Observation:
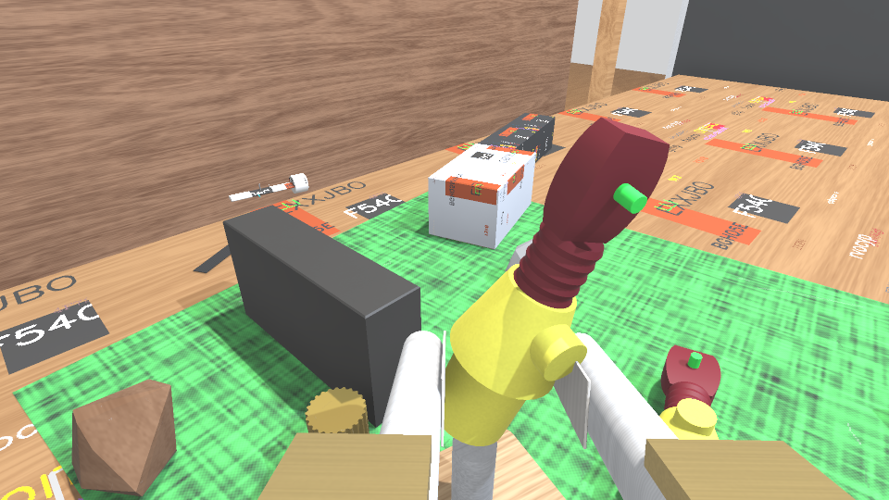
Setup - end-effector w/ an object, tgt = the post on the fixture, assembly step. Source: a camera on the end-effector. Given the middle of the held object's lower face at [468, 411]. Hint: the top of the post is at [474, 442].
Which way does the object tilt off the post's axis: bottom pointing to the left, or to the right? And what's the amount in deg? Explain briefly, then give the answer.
Bottom at [468, 411]
50 mm back along its center line: [548, 277]
If it were straight, that would be at [474, 263]
The difference has a component of 75.4 px to the right
At about 4.27 px/mm, that's 75.4 / 4.27 = 17.7 mm
Its rear end leans asin(17.7 / 50) = 21° that way, so its bottom points to the left
So: Left, 21 degrees
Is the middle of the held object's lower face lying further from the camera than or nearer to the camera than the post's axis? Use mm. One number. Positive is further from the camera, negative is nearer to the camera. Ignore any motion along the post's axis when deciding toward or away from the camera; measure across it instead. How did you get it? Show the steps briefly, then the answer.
Bottom at [468, 411], post at [474, 442]
Gap along the axis ≈ 11.2 mm
Pushed straight on, it lands at [467, 437]
Its miss has a component of 4.7 px further from the camera
Scale that way ≈ 2.83 px/mm
Offset = 4.7 / 2.83 = 1.7 mm
So: 1.7
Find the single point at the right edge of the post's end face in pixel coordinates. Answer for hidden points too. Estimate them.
[497, 444]
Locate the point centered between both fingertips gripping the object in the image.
[499, 358]
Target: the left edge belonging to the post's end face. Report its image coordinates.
[452, 440]
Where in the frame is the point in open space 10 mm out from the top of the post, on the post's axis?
[476, 419]
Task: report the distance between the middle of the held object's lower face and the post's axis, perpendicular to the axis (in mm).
2.9 mm
